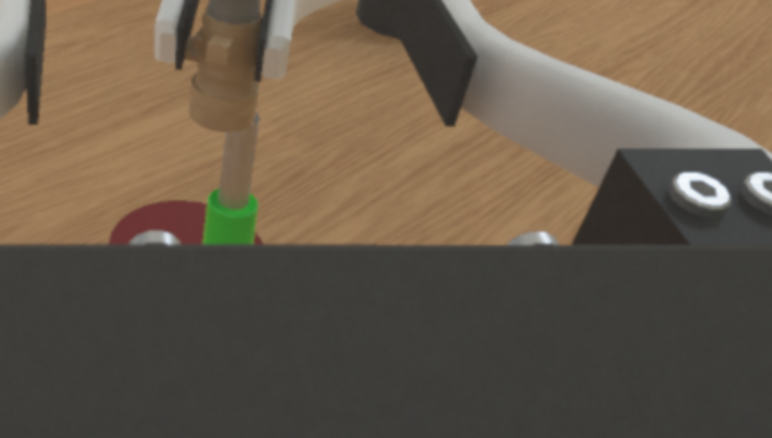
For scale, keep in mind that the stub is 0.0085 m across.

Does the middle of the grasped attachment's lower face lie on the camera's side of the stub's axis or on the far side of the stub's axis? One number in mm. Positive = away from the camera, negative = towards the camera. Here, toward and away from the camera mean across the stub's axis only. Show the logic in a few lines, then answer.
Lower end at [221, 114], stub at [243, 116]
Gap along the axis ≈ 9.4 mm
Pushed straight on, it lands at [217, 147]
Its miss has a component of 34.2 px towards the camera
Scale that way ≈ 2.08 px/mm
Offset = 34.2 / 2.08 = 16.4 mm
So: -16.4
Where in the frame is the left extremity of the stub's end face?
[227, 114]
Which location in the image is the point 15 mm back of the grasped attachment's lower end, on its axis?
[227, 60]
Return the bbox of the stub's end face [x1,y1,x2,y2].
[227, 107, 259, 124]
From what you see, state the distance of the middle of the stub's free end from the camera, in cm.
22.5 cm
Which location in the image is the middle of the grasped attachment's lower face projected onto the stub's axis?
[247, 85]
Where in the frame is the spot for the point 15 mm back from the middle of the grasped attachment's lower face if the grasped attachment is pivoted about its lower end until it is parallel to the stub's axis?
[227, 60]
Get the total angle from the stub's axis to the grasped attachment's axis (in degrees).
0
